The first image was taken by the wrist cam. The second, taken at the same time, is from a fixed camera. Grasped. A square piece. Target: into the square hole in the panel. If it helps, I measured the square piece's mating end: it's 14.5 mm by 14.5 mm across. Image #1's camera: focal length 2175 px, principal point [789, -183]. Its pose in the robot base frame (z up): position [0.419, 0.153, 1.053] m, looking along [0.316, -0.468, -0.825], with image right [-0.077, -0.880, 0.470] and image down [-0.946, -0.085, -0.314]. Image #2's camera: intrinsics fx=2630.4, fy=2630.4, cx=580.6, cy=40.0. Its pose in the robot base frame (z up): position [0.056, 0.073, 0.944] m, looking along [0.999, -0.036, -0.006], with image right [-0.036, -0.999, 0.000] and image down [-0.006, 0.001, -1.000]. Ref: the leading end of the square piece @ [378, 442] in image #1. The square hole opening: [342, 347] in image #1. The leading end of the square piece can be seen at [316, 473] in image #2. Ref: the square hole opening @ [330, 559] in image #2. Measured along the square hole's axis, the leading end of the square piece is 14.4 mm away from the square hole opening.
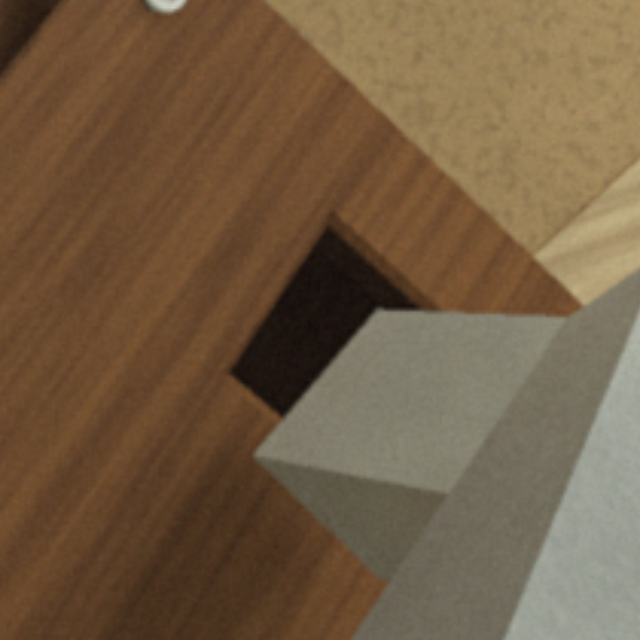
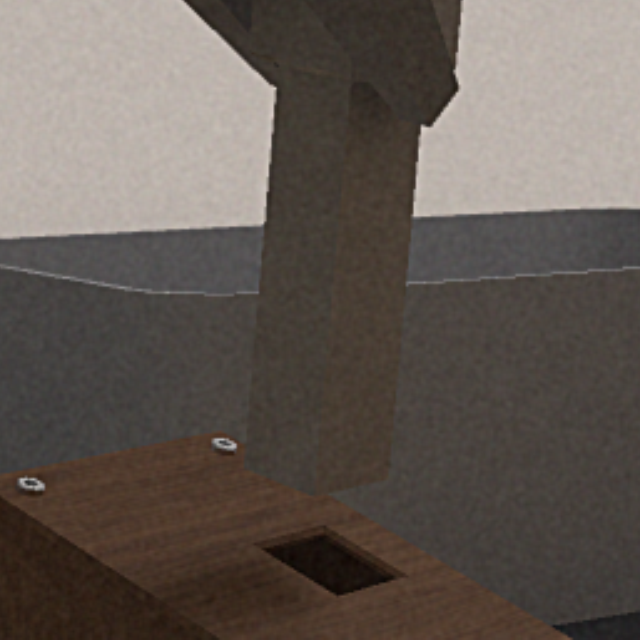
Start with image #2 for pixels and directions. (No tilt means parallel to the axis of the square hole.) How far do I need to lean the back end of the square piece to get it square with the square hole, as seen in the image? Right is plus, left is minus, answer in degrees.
11°

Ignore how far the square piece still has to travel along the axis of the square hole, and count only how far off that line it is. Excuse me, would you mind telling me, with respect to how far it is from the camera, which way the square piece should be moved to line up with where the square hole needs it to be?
Farther from the camera

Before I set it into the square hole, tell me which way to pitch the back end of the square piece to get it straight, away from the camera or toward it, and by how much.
Toward the camera by 3°

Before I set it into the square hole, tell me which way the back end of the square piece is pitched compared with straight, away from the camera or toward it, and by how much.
Away from the camera by 3°

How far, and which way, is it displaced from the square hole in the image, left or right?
5.6 mm left

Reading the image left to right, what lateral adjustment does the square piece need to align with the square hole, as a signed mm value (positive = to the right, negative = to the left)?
+5.6 mm

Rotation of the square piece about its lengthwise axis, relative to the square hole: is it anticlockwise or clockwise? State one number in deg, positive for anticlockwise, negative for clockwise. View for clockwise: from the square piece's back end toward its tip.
-7

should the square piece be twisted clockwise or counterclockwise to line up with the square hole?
counterclockwise
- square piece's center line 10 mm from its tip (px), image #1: [431, 451]
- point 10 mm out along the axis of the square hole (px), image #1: [410, 358]
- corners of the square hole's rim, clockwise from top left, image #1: [333, 224], [442, 323], [351, 471], [233, 374]
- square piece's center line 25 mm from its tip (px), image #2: [331, 302]
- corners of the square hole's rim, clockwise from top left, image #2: [260, 545], [324, 528], [400, 574], [336, 592]
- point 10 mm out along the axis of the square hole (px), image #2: [349, 497]
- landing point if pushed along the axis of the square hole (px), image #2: [288, 565]
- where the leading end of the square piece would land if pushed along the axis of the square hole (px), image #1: [278, 422]
